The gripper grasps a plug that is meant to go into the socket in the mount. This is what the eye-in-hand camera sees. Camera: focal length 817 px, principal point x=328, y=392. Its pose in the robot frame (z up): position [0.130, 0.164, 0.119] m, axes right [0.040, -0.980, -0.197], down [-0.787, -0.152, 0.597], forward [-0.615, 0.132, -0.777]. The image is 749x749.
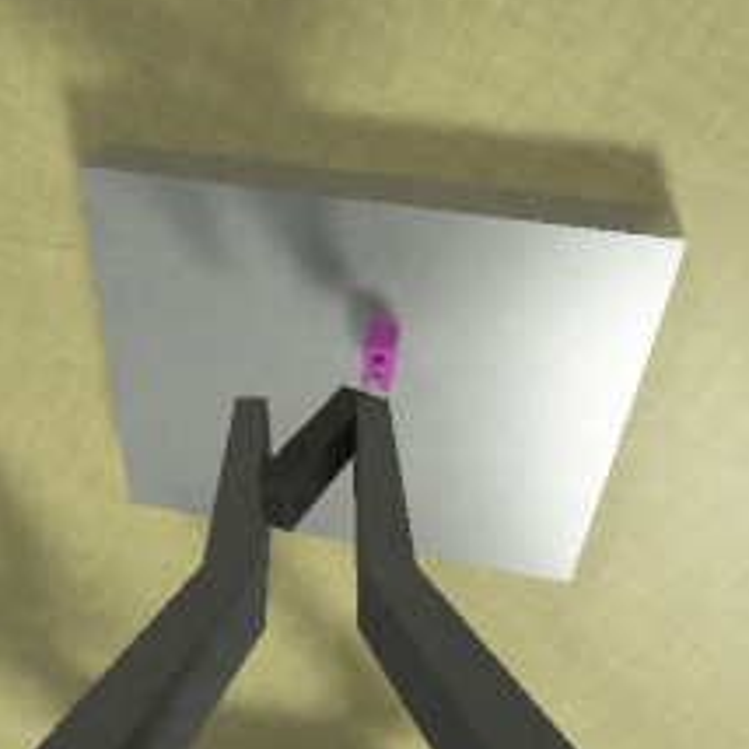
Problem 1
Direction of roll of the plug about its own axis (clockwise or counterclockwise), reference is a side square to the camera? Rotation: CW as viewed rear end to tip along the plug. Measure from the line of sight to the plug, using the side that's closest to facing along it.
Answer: Counterclockwise

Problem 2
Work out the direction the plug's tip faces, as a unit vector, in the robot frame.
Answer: [-0.07, -0.28, -0.96]

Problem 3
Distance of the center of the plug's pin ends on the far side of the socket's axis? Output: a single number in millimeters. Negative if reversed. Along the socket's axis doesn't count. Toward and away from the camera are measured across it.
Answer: 0

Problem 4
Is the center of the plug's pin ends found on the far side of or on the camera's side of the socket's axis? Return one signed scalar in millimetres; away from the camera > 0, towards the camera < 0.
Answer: 0

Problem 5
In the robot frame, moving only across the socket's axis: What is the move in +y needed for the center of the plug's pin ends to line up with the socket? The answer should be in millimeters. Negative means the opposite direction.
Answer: 1

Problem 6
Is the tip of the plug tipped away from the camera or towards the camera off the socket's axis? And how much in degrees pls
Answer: 1.8 degrees away

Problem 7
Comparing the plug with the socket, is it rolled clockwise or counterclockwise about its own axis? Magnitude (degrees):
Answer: Hard to tell from this view: probably between 24.0 degrees clockwise and 11.0 degrees counterclockwise. I'd look again from closer, or from another side.

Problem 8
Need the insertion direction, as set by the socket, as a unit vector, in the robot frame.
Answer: [0.00, 0.00, -1.00]

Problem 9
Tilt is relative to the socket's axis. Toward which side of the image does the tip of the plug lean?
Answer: Right

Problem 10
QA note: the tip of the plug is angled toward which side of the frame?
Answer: Right

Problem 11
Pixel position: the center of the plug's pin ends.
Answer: x=376, y=389

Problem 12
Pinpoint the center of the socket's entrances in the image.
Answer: x=376, y=369

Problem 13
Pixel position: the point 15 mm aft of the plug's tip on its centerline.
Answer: x=329, y=441

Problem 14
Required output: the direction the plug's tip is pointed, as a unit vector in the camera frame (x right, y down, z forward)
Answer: [0.46, -0.47, 0.75]

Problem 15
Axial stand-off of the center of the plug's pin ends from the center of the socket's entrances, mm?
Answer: 5 mm

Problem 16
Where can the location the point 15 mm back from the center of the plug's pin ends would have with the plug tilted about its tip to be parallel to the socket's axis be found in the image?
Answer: x=359, y=454

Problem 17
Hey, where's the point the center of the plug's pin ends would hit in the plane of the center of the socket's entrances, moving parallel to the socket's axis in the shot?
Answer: x=381, y=369
